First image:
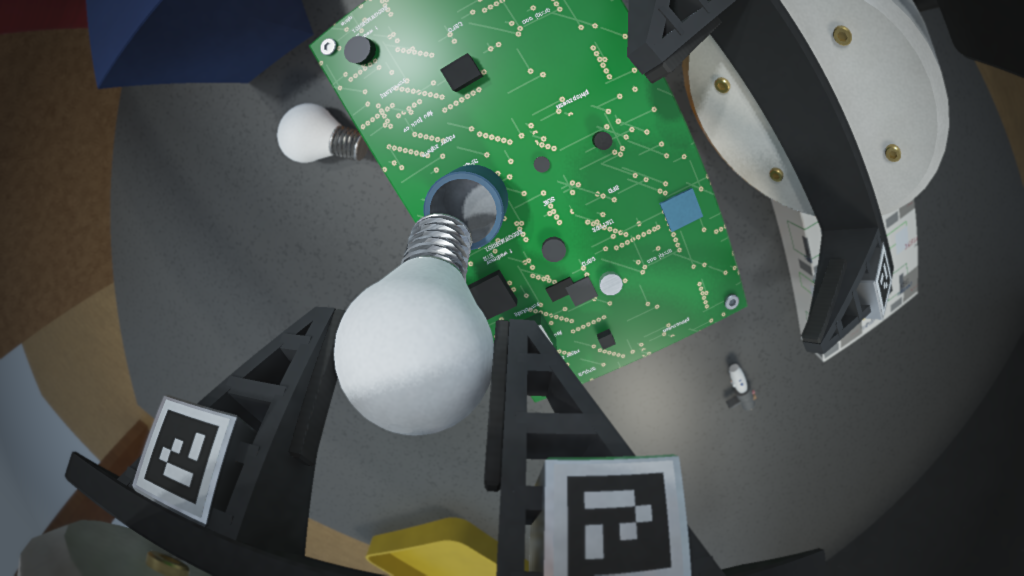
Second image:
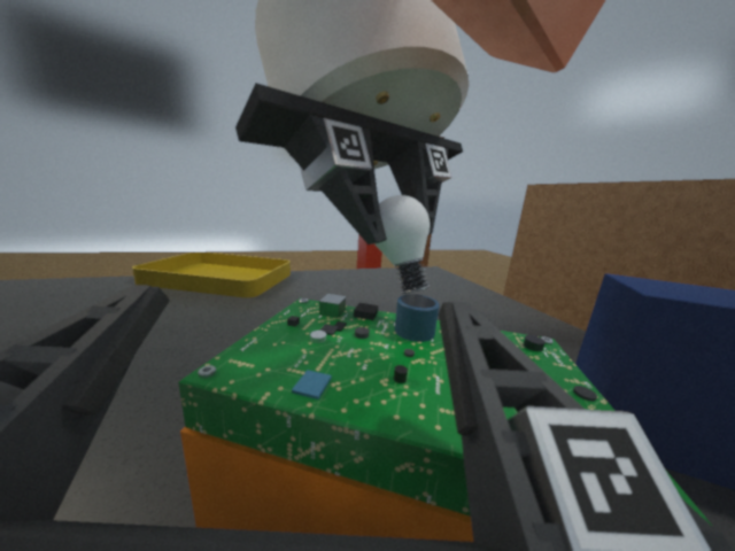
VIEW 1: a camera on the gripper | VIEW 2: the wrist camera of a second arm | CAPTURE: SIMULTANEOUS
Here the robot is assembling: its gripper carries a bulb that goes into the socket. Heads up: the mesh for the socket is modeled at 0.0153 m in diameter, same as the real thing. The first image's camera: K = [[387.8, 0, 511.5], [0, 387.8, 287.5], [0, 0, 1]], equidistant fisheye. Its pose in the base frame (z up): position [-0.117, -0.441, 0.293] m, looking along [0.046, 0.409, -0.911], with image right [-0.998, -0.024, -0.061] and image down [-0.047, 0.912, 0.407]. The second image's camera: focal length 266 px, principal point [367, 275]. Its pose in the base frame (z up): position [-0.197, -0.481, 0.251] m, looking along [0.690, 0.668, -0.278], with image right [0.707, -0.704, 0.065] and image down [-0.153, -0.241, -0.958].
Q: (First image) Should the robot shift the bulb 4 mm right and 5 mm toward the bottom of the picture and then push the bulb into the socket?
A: No. That move goes the wrong way. Swing the bulb's rear end 24° toward the top of the picture, pivoting on its leading end. Move the bulb 4 mm right and 5 mm toward the top of the picture. Then push it straight in.
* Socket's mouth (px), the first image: [462, 212]
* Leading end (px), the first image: [442, 236]
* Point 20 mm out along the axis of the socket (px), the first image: [442, 237]
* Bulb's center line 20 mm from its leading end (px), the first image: [425, 306]
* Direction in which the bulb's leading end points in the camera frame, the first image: [0.04, -0.75, 0.66]
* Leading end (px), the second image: [415, 290]
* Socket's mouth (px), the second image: [418, 301]
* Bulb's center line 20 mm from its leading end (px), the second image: [404, 248]
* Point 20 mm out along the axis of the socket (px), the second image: [423, 257]
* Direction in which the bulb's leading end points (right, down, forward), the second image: [0.25, 0.97, 0.00]
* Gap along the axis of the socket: 3 mm
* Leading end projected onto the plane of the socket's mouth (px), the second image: [414, 295]
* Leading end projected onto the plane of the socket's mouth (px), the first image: [444, 232]
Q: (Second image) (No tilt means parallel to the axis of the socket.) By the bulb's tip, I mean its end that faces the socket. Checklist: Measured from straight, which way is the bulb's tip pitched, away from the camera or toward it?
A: The tip is pitched 12° toward the camera.
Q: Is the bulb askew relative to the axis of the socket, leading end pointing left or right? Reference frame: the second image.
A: Right
